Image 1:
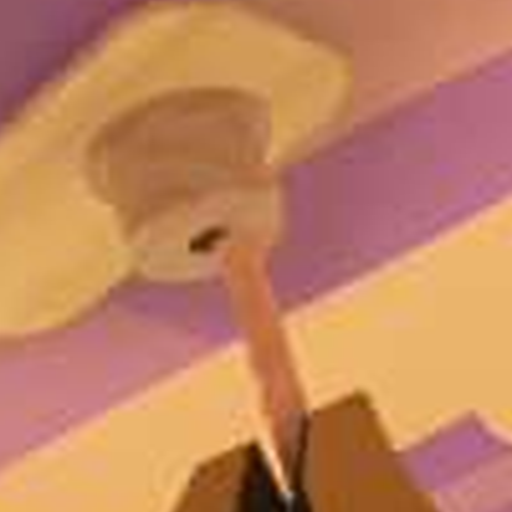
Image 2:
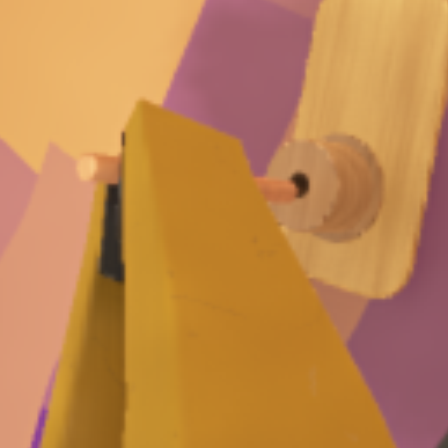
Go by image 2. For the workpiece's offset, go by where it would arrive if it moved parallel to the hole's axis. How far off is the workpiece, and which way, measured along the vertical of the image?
2 mm toward the bottom

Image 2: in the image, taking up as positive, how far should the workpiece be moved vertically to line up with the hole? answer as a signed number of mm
+2 mm

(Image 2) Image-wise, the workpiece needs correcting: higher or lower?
Higher

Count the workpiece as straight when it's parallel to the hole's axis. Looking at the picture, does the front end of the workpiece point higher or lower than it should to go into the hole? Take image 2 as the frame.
lower

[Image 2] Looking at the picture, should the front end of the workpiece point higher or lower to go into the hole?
higher

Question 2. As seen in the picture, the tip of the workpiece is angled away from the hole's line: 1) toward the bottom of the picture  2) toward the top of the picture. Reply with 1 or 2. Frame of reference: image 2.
1

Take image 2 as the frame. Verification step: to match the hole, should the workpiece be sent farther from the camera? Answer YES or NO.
NO
